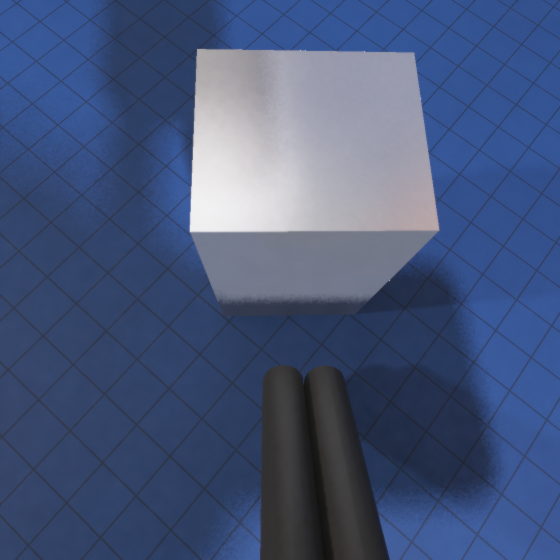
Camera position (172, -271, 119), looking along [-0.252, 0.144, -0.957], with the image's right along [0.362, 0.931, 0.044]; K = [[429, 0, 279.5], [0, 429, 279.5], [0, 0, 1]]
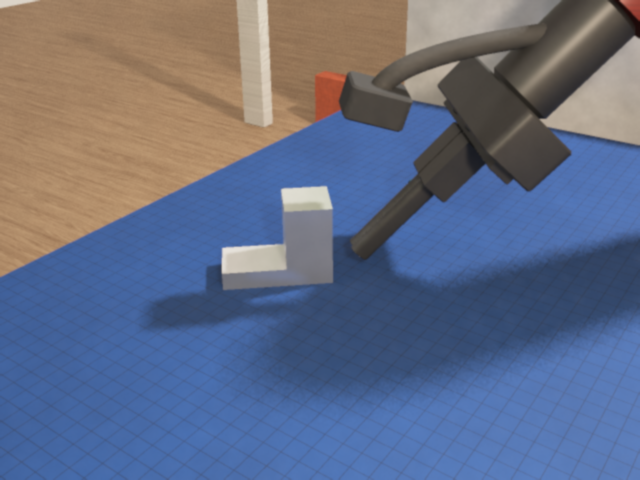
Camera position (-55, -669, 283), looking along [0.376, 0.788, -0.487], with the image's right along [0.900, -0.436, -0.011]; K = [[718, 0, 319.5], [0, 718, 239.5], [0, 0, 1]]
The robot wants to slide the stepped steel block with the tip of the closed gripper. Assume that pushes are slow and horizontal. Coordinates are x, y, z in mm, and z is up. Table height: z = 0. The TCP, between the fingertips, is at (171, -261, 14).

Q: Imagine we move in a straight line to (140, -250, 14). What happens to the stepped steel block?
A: It slides along with almost no turn.

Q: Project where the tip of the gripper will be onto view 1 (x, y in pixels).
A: (293, 260)

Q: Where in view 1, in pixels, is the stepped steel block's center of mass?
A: (293, 189)
